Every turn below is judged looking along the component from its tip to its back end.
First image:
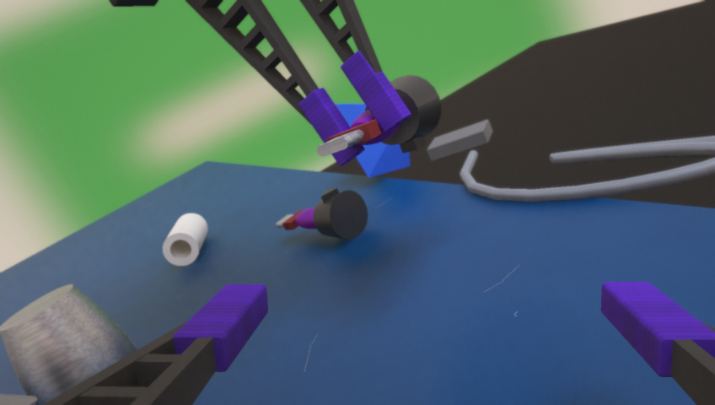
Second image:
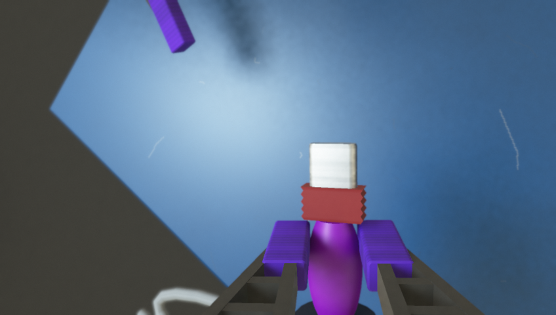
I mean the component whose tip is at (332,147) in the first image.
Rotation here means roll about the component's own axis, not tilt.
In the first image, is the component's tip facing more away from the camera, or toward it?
toward
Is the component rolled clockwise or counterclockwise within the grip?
clockwise
